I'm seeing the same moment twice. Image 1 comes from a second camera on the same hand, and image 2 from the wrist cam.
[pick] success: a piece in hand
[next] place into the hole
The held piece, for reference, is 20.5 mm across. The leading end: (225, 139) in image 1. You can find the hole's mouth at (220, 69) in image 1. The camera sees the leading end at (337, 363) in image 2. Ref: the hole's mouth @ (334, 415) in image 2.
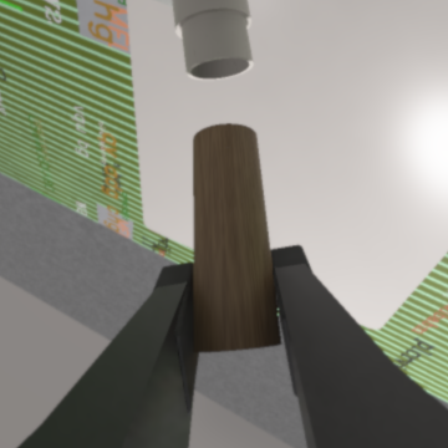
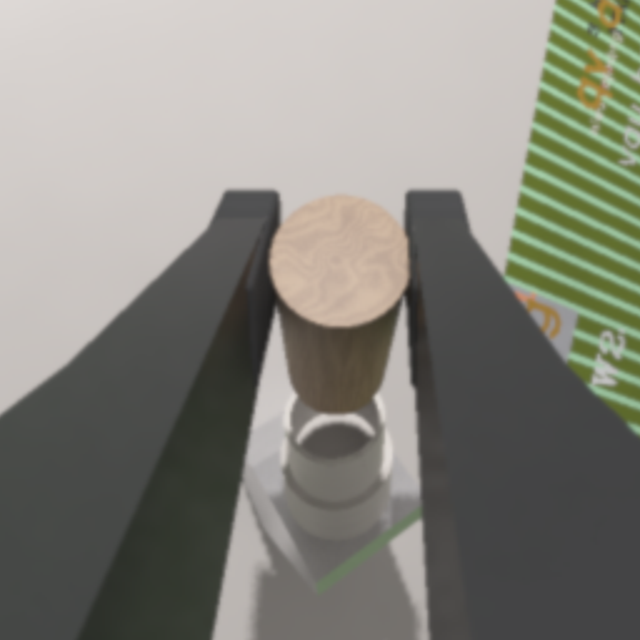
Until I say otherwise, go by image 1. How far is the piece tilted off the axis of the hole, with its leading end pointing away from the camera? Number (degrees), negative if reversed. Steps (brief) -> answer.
If it were straight, the piece would be seen about 83° from end-on
It's seen about 64° from end-on
Its rear end leans 83 - 64 = 19° nearer to the camera, so its leading end points further from the camera
Answer: +19
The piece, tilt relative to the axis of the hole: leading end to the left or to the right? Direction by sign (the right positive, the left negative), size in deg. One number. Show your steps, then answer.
Leading end at (225, 139)
50 mm back along its center line: (236, 329)
If it were straight, that would be at (251, 315)
The difference has a component of 14.4 px to the left
At about 3.87 px/mm, that's 14.4 / 3.87 = 3.7 mm
Its rear end leans asin(3.7 / 50) = 4° that way, so its leading end points to the right
Answer: +4
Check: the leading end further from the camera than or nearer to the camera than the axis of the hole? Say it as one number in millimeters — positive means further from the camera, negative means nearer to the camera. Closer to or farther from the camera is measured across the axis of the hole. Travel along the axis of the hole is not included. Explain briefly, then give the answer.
Image 1: leading end at (225, 139), hole at (220, 69)
Image 2: leading end at (337, 363), hole at (334, 415)
Let g be the gap along the axis, d the offset away from image 1's camera, and s the offset to the right in image 1
s ≈ -1.8 mm
In image 1 it looks 22.2 mm out along the axis: 0.95 g + 0.32 d = 22.2
In image 2 it looks 9.8 mm out along the axis: 0.52 g + 0.84 d + 0.13 s = 9.8
Solving: g = 24.4 mm, d = -3.2 mm
Answer: -3.2
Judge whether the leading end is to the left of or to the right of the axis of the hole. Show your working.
Leading end at (225, 139), hole at (220, 69)
Gap along the axis ≈ 24.6 mm
Pushed straight in, it lands at (214, 66)
Its miss has a component of 5.1 px to the left
Scale that way ≈ 2.92 px/mm
Offset = 5.1 / 2.92 = 1.7 mm
Answer: Left
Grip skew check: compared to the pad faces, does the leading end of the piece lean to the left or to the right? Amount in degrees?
3 degrees right
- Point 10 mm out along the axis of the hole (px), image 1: (224, 96)
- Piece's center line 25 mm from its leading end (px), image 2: (338, 322)
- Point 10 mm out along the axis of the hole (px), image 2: (332, 389)
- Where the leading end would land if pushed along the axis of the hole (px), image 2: (340, 429)
